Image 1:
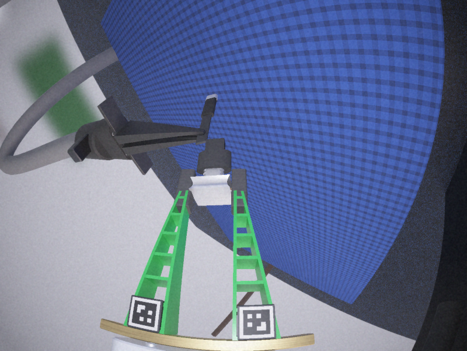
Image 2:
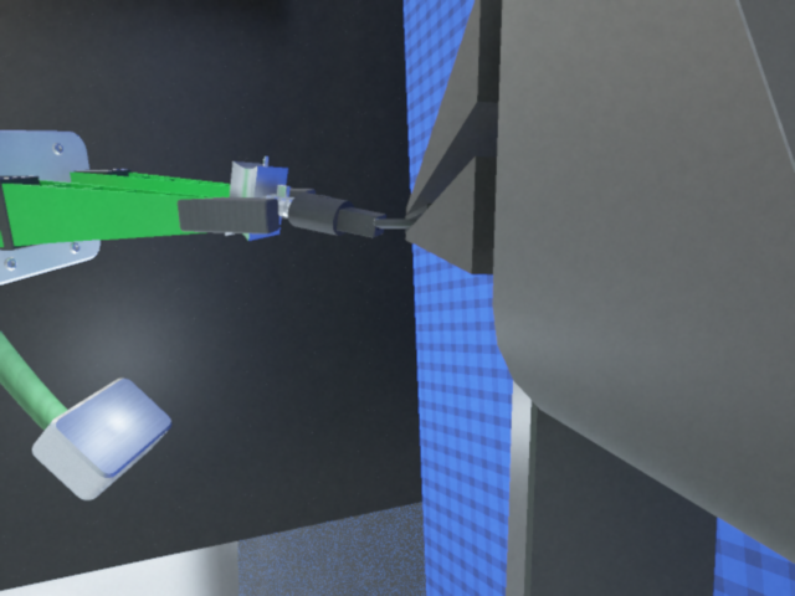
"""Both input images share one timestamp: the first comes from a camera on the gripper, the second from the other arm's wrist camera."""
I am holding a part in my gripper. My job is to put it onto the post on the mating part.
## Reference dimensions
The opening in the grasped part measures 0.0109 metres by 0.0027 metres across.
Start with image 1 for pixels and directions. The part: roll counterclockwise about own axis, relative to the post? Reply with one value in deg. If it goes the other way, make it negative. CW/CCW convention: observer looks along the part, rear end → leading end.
-9

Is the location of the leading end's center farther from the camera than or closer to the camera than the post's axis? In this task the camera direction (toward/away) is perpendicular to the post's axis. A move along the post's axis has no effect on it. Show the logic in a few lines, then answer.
Image 1: leading end at (215, 141), post at (200, 143)
Image 2: leading end at (380, 225), post at (376, 223)
Let g be the gap along the axis, d the offset away from image 1's camera, and s the offset to the right in image 1
s ≈ 12.5 mm
In image 1 it looks -4.2 mm out along the axis: 0.61 g + 0.79 d - 0.04 s = -4.2
In image 2 it looks -1.4 mm out along the axis: 0.97 g + 0.09 d - 0.21 s = -1.4
Solving: g = 1.8 mm, d = -6.1 mm
Final answer: closer

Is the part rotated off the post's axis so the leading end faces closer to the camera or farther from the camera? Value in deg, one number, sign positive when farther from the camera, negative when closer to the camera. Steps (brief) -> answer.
If it were straight, the part would be seen about 36° from end-on
It's seen about 47° from end-on
Its rear end leans 47 - 36 = 11° farther from the camera, so its leading end points closer to the camera
Final answer: -11

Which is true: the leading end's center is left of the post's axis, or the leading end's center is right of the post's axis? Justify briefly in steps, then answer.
Leading end at (215, 141), post at (200, 143)
Gap along the axis ≈ 1.8 mm
Pushed straight on, it lands at (215, 140)
Its miss has a component of 14.2 px right
Scale that way ≈ 1.14 px/mm
Offset = 14.2 / 1.14 = 12.5 mm
Final answer: right
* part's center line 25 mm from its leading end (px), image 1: (214, 164)
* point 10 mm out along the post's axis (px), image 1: (199, 150)
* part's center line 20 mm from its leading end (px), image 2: (329, 215)
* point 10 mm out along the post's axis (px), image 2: (348, 223)
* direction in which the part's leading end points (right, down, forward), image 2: [0.96, 0.22, -0.17]
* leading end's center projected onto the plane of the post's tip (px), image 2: (385, 225)
